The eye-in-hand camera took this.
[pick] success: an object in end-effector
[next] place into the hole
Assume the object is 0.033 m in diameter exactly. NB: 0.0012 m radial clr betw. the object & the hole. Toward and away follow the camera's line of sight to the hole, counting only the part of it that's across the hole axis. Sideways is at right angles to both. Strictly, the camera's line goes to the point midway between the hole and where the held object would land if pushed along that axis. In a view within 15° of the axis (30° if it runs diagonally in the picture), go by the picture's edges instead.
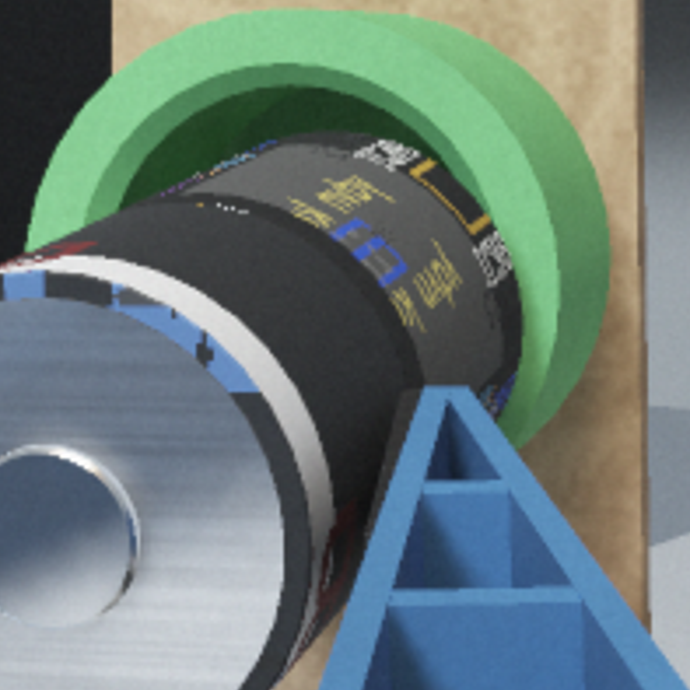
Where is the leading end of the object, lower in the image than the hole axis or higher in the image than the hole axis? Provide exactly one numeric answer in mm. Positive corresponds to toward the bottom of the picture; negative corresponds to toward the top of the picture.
4.4

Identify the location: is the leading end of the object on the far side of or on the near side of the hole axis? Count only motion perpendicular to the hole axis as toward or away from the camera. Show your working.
Leading end at x=339, y=317, hole at x=286, y=285
Gap along the axis ≈ 2.6 mm
Pushed straight in, it lands at x=347, y=313
Its miss has a component of 46.0 px to the near side
Scale that way ≈ 10.91 px/mm
Offset = 46.0 / 10.91 = 4.2 mm
Answer: Near side

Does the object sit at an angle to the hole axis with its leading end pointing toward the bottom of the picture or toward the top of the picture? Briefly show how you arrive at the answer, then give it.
Leading end at x=339, y=317
50 mm back along its center line: x=121, y=482
If it were straight, that would be at x=139, y=407
The difference has a component of 63.7 px toward the bottom of the picture
At about 15.15 px/mm, that's 63.7 / 15.15 = 4.2 mm
Its rear end leans asin(4.2 / 50) = 5° that way, so its leading end points toward the top of the picture
Answer: Up

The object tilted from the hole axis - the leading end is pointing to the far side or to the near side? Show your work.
Leading end at x=339, y=317
50 mm back along its center line: x=121, y=482
If it were straight, that would be at x=139, y=407
The difference has a component of 45.4 px to the far side
At about 14.35 px/mm, that's 45.4 / 14.35 = 3.2 mm
Its rear end leans asin(3.2 / 50) = 4° that way, so its leading end points to the near side
Answer: Near side

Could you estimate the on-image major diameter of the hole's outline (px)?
399

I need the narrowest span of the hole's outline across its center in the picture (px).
381

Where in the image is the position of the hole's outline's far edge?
x=111, y=356
